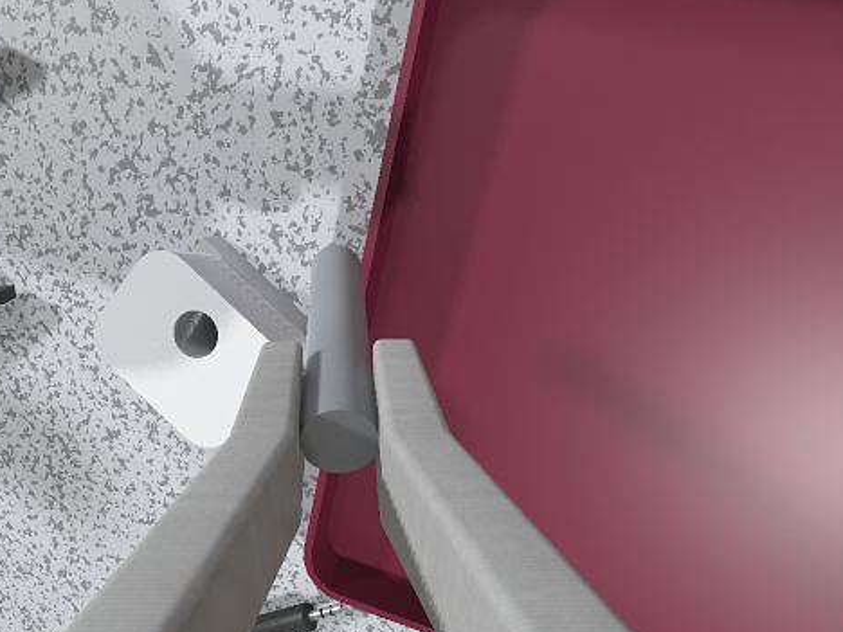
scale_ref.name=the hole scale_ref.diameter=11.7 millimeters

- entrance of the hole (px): (195, 334)
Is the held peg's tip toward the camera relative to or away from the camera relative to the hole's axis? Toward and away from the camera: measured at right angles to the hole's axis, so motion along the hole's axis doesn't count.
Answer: toward
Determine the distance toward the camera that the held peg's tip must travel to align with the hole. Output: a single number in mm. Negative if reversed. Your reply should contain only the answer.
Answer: -39
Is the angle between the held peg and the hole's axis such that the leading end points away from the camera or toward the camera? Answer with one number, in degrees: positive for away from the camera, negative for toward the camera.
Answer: 8
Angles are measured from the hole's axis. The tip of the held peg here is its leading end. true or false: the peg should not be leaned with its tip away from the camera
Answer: true
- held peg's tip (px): (336, 268)
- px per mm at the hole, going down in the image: 4.2
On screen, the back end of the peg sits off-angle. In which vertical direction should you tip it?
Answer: Up
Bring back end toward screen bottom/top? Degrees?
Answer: Toward screen top, 24°
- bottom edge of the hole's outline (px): (200, 358)
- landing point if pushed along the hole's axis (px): (343, 269)
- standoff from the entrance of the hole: 8 mm
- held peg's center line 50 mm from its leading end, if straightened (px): (263, 267)
